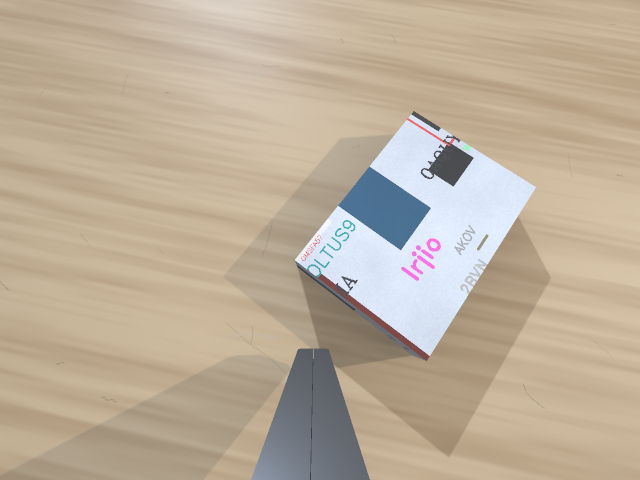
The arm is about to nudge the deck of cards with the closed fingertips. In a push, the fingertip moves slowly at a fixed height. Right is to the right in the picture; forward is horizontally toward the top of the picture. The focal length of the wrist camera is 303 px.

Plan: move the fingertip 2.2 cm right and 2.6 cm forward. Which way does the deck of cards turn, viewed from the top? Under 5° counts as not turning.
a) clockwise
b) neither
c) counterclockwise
b
